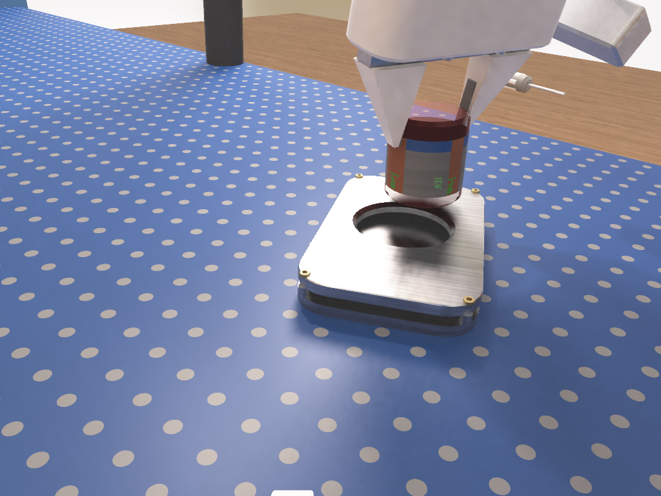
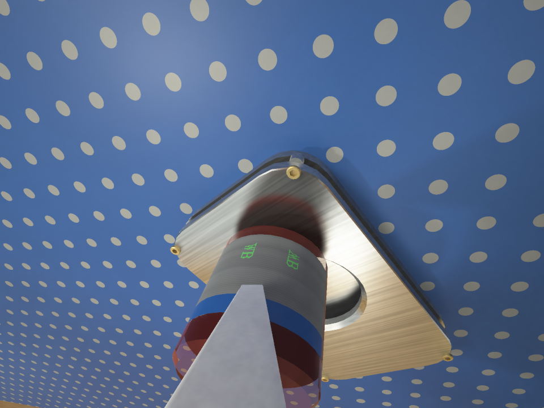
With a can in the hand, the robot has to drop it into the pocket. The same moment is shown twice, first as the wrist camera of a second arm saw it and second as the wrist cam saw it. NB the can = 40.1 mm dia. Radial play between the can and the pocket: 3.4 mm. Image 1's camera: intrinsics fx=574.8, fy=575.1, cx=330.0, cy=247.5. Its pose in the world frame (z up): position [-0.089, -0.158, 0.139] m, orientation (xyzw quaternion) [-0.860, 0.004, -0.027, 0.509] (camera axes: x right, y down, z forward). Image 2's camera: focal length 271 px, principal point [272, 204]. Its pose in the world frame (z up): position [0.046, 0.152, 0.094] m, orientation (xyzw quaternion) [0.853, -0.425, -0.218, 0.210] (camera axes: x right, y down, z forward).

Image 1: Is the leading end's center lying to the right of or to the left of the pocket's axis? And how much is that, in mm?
right, 7.5 mm
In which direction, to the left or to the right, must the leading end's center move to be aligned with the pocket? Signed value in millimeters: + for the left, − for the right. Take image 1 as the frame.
+7.5
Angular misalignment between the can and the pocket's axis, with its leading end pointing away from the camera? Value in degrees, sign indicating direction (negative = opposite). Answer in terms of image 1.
+1
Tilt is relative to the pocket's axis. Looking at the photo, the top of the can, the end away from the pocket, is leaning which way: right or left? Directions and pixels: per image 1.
left
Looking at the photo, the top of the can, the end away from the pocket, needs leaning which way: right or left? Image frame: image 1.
right
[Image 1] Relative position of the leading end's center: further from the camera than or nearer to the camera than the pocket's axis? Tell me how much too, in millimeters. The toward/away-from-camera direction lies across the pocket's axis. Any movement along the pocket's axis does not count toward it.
further, 27.1 mm
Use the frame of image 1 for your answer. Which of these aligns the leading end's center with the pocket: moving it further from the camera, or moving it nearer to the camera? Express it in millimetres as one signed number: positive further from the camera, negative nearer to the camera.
-27.1
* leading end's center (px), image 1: [422, 193]
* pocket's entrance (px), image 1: [403, 223]
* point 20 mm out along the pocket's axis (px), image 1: [408, 185]
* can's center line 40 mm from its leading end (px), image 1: [428, 119]
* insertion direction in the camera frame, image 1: [-0.04, 0.88, 0.48]
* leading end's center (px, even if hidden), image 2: [275, 262]
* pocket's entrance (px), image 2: [307, 297]
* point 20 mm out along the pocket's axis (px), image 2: [302, 340]
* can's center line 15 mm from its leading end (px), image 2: [266, 294]
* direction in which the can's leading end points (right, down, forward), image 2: [0.21, -0.57, 0.79]
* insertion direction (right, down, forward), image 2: [0.19, -0.54, 0.82]
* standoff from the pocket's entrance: 5.3 mm
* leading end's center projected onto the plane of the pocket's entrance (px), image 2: [277, 252]
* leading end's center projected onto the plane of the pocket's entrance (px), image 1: [421, 202]
